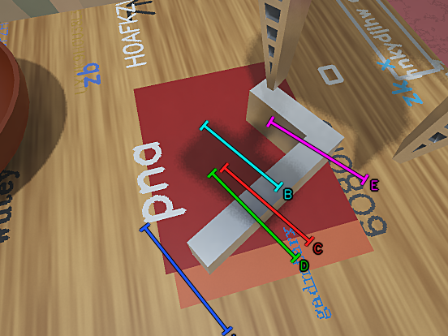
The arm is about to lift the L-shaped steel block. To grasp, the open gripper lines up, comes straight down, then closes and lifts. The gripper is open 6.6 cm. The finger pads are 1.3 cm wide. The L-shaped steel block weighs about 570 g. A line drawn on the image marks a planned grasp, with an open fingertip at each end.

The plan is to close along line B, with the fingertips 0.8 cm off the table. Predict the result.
A finger hits the L-shaped steel block on the way in.
